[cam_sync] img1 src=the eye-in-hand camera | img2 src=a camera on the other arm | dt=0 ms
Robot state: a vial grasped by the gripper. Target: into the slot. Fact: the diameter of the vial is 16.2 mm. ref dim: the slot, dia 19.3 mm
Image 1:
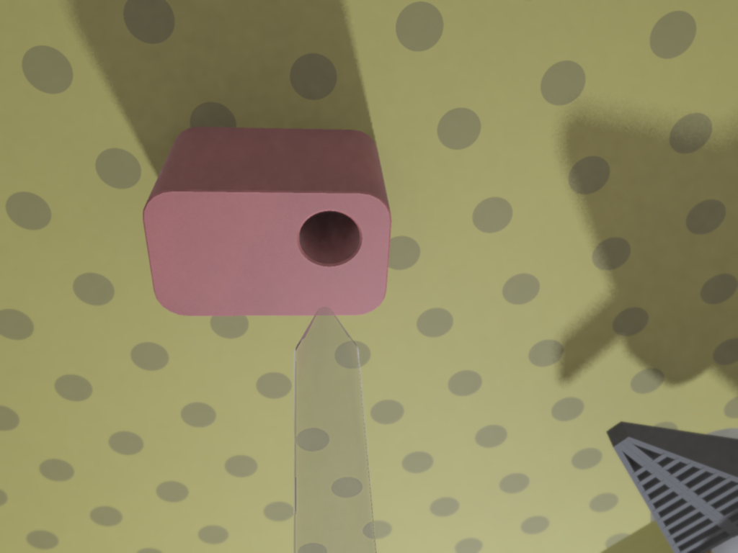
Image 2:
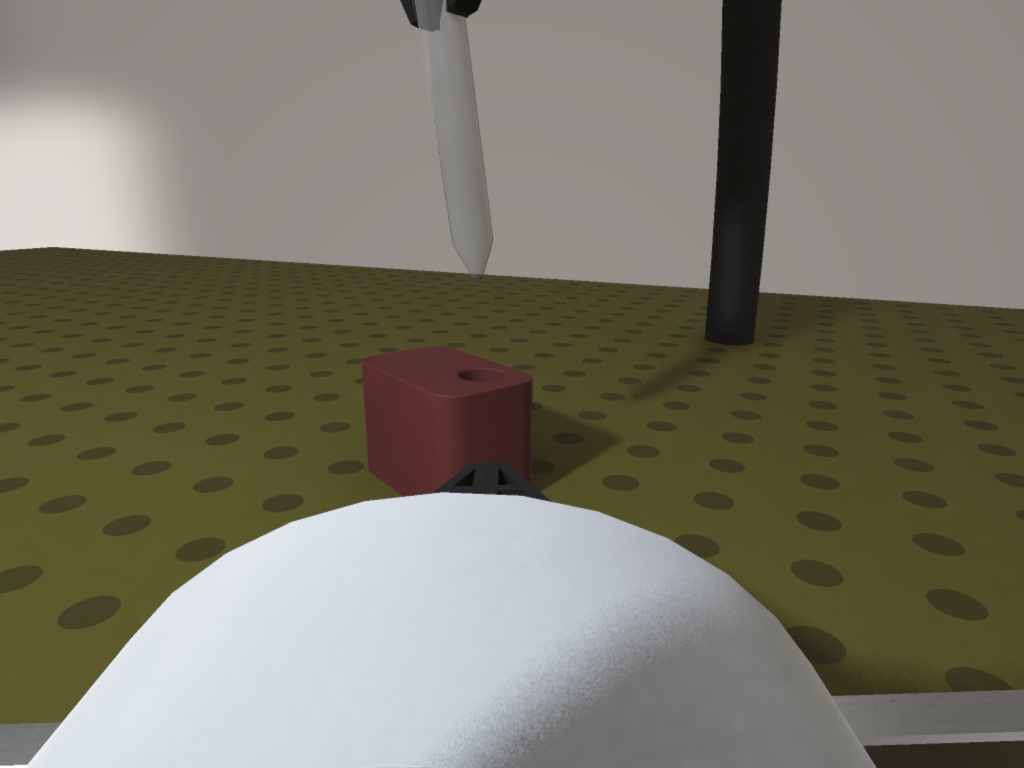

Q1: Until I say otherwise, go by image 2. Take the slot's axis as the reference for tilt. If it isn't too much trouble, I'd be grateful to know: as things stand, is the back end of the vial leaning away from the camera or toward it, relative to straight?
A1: Toward
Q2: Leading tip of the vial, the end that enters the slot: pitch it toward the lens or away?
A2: Toward the lens
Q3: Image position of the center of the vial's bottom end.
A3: (478, 278)
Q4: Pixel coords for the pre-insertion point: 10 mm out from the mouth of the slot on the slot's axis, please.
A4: (481, 350)
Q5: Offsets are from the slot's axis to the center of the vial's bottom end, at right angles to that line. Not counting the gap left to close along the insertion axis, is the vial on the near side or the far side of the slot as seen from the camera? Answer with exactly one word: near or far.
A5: far
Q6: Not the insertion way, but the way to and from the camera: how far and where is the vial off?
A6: 1.8 mm too far from the camera
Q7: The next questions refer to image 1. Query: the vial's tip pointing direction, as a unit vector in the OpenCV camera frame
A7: [-0.08, -0.67, 0.73]
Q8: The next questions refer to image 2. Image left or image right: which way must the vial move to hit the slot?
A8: Image right
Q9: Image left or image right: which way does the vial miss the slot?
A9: Image left
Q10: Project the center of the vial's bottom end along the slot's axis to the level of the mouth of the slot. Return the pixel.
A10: (478, 373)
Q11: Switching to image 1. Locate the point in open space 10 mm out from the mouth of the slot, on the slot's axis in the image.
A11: (330, 255)
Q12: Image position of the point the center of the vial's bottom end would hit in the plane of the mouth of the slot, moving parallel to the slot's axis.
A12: (322, 238)
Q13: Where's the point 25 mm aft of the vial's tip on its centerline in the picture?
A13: (327, 387)
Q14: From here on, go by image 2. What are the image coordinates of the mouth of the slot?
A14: (482, 374)
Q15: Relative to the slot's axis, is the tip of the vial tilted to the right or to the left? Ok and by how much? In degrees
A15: 7.2° right
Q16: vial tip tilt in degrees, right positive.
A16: 7.2
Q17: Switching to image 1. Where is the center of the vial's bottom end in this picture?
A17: (324, 312)
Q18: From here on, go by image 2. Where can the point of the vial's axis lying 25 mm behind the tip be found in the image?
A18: (469, 213)
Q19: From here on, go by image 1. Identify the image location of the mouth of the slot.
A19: (329, 238)
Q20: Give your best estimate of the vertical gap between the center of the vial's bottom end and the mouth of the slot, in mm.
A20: 39.0
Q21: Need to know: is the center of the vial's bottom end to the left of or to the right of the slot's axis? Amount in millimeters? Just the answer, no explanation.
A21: 2.2 mm left
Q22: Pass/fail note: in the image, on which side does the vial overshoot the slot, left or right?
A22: Left
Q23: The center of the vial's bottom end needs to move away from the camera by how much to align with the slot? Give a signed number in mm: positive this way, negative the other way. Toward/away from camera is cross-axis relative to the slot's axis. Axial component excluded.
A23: +0.1
